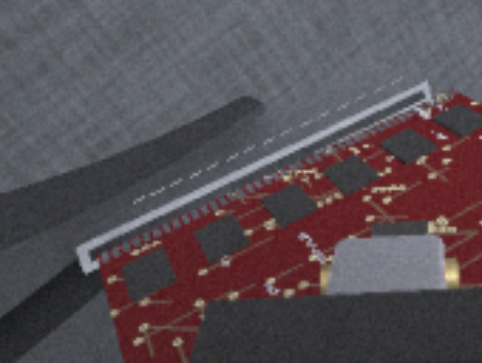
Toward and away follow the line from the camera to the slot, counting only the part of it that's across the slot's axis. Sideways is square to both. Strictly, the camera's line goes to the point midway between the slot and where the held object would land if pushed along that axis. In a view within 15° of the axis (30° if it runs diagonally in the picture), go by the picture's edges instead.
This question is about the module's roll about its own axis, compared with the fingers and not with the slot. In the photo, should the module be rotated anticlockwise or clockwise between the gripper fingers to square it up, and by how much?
It should be rotated 5° clockwise between the fingers.
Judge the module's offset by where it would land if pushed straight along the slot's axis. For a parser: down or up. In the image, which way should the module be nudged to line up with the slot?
down
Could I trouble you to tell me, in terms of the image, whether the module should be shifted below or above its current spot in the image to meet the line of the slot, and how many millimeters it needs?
Below, 1.9 mm
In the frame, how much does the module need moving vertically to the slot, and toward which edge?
1.9 mm, toward the bottom edge
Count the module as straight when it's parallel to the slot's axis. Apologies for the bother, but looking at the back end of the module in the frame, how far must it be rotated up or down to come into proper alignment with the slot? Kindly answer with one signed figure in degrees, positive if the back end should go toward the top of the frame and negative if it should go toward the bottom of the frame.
+4°
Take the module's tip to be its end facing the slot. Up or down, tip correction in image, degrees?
Down 4°
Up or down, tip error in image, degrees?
Up 4°
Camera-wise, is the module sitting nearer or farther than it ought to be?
nearer
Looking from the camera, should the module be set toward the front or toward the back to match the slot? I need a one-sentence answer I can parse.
It should be set toward the back.
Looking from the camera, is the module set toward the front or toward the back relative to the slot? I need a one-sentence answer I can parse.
It is set toward the front.
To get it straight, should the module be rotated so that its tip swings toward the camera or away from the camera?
Toward the camera
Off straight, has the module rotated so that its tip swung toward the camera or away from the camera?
Away from the camera
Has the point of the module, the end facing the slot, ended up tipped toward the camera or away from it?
Away from it
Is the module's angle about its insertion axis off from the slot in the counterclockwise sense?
Yes.
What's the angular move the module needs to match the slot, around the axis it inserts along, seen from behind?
2 degrees clockwise
